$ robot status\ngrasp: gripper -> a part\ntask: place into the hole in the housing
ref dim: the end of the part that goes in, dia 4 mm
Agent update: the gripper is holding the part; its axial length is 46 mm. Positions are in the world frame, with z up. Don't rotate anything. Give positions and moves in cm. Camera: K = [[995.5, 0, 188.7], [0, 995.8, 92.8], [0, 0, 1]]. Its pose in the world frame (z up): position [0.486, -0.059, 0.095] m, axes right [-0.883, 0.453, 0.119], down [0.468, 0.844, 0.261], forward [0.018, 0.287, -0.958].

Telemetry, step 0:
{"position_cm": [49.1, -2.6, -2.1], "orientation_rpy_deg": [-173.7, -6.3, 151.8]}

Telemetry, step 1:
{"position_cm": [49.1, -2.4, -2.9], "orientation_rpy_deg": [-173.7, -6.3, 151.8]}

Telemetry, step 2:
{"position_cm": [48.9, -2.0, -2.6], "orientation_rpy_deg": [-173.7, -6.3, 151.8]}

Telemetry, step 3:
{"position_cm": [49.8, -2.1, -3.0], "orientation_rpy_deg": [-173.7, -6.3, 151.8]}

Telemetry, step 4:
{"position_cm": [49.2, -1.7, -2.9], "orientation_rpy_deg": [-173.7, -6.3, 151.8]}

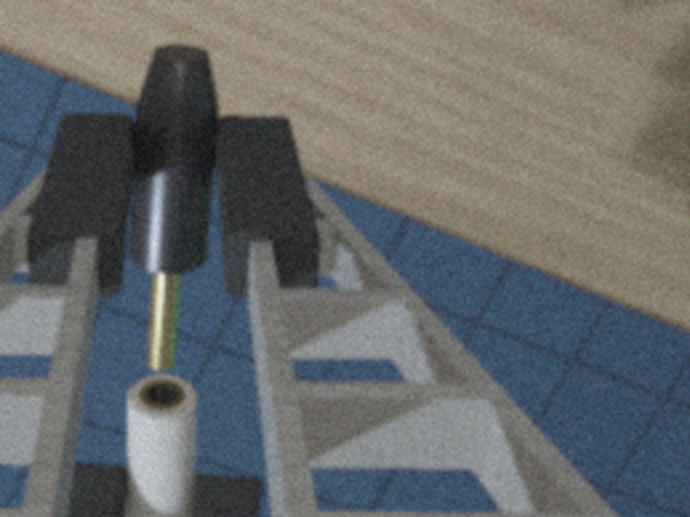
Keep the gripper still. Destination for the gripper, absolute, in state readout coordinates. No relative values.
[49.2, -1.7, -2.9]

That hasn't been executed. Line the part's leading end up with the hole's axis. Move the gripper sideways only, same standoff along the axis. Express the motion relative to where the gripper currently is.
[0.0, 0.0, 0.2]

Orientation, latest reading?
[-173.7, -6.3, 151.8]
